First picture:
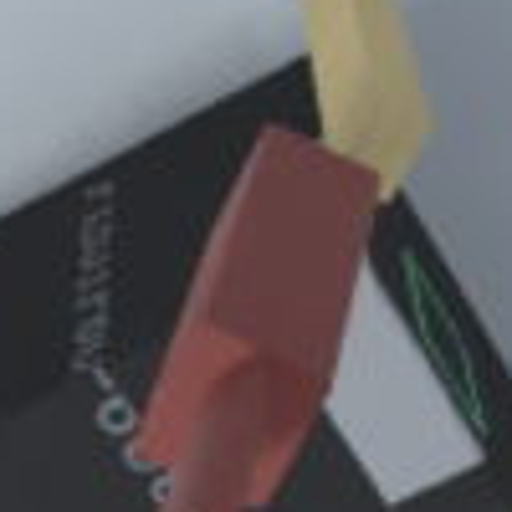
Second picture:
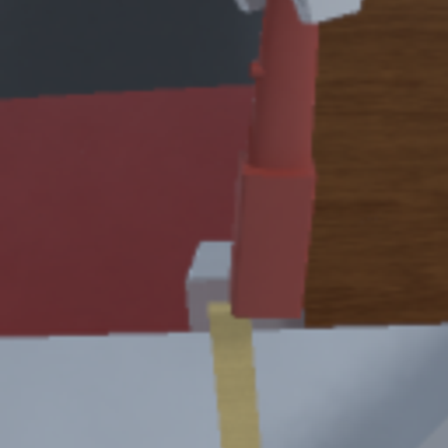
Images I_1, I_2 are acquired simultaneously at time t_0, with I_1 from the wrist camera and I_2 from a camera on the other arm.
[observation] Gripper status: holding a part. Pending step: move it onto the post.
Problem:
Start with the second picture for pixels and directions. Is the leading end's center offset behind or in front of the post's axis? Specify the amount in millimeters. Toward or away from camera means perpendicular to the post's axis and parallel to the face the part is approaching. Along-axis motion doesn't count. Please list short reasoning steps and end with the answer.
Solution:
The second picture: leading end at (264, 304), post at (229, 306)
The first picture: leading end at (295, 206), post at (382, 153)
Let g be the gap along the axis, d the offset away from the second picture's camera, and s the offset to the right in the second picture
s ≈ 5.6 mm
In the second picture it looks -0.2 mm out along the axis: 0.93 g + 0.38 d - 0.01 s = -0.2
In the first picture it looks -6.6 mm across the axis (right is positive): 0.77 d - 0.64 s = -6.6
Solving: g = 1.4 mm, d = -3.9 mm
=> 3.9 mm in front
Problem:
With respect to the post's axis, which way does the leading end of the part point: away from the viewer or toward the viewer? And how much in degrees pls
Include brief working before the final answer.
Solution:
If it were straight, the part would be seen about 68° from end-on
It's seen about 59° from end-on
Its tail end leans 68 - 59 = 9° toward the viewer, so its leading end points away from the viewer
=> 9 deg away
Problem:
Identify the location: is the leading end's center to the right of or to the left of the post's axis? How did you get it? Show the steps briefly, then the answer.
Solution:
Leading end at (264, 304), post at (229, 306)
Gap along the axis ≈ 1.5 mm
Pushed straight on, it lands at (264, 313)
Its miss has a component of 35.1 px to the right
Scale that way ≈ 6.31 px/mm
Offset = 35.1 / 6.31 = 5.6 mm
=> Right
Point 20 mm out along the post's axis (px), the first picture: (415, 299)
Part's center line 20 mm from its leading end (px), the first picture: (244, 373)
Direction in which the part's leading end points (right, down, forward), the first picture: [0.25, -0.44, 0.86]
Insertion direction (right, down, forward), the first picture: [0.05, -0.39, 0.92]
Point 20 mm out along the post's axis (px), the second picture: (219, 187)
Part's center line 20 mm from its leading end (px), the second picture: (274, 191)
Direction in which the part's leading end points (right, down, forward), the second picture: [-0.09, 0.85, 0.51]
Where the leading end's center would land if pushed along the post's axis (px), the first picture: (294, 196)
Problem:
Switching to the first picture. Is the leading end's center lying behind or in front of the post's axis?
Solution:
Behind
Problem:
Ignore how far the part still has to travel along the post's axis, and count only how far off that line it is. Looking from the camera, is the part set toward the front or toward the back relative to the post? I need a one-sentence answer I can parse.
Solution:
It is set toward the back.
